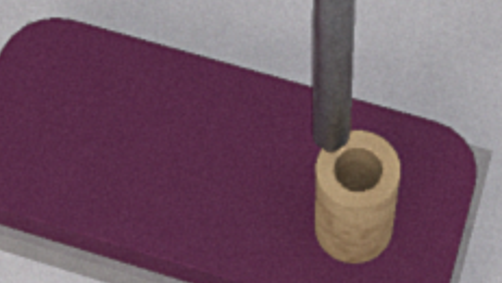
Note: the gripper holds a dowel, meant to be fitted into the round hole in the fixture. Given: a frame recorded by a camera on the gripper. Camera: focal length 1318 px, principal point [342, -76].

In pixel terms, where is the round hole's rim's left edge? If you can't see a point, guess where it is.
[334, 167]
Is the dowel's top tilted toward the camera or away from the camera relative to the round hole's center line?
away
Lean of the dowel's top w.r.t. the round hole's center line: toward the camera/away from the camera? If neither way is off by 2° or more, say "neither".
away
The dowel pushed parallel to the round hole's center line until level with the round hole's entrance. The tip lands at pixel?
[330, 150]
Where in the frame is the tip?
[331, 146]
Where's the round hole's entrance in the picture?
[358, 168]
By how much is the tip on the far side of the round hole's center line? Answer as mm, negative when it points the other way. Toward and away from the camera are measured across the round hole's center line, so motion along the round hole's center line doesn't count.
+2.3
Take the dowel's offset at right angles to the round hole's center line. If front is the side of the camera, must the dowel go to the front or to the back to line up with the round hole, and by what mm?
To the front, 2.3 mm.
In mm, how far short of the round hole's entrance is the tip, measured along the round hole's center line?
1.1 mm
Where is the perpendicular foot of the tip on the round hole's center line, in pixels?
[358, 164]
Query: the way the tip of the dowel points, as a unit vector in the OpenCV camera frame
[-0.02, 0.67, 0.74]
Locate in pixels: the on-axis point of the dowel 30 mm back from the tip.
[334, 3]
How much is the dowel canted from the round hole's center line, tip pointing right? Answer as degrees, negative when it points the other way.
+1
